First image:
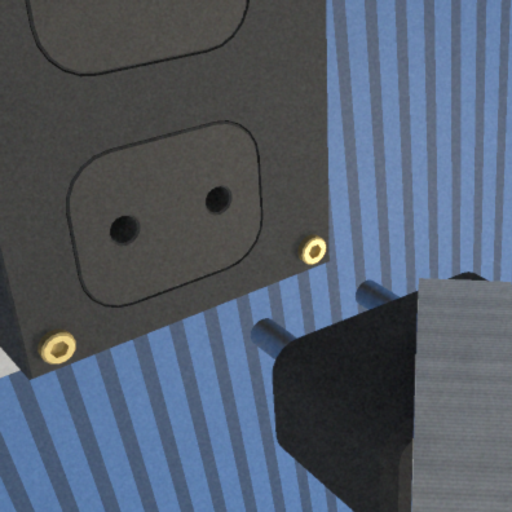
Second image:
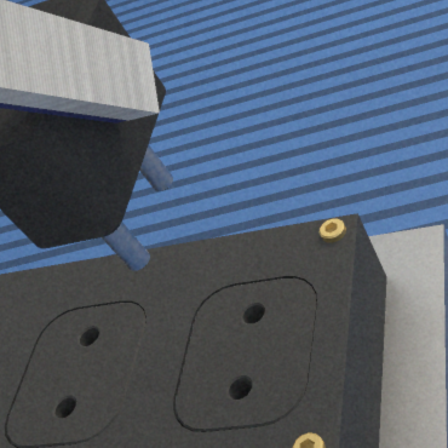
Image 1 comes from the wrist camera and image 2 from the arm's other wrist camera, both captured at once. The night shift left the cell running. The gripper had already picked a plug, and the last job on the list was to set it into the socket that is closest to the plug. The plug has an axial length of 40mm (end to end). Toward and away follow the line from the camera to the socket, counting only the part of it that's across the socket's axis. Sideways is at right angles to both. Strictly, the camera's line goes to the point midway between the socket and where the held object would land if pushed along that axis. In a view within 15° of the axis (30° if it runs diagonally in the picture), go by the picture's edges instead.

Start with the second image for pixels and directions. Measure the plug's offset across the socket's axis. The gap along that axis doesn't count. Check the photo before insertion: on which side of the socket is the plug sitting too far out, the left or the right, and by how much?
The left, 0.9 mm

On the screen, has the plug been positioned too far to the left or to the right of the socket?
It has been positioned too far to the left.

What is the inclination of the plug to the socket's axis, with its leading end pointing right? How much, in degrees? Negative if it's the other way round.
4

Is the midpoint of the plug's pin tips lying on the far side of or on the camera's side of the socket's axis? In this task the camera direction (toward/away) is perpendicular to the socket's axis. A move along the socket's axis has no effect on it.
Far side

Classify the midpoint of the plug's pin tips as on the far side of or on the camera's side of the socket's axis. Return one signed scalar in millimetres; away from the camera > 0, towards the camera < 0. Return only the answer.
0.8
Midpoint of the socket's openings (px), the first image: (173, 214)
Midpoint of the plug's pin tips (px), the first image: (314, 310)
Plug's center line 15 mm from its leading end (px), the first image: (376, 352)
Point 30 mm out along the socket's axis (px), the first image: (268, 283)
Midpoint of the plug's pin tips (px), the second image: (153, 221)
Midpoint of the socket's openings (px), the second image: (246, 349)
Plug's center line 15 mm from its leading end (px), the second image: (109, 168)
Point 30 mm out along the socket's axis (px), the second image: (186, 262)
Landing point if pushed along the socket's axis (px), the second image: (241, 349)
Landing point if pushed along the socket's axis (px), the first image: (172, 208)

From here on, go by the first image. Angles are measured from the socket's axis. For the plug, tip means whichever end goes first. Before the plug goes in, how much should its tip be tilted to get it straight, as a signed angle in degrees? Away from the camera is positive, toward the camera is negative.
-4°

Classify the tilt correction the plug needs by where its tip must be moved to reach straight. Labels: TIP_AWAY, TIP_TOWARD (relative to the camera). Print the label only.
TIP_TOWARD
